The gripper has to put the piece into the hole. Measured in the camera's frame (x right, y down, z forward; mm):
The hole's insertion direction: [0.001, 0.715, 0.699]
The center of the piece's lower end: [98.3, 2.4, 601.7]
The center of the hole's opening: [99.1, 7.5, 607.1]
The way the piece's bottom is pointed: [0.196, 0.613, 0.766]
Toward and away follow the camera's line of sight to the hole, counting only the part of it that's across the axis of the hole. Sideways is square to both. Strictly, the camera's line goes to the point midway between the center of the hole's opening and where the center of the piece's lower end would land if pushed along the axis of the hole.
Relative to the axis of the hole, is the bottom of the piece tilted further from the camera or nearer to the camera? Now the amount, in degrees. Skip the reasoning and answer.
9.3 degrees further
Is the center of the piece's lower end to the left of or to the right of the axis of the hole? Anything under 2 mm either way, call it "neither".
neither
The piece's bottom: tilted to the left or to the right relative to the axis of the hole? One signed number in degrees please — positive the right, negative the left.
9.4
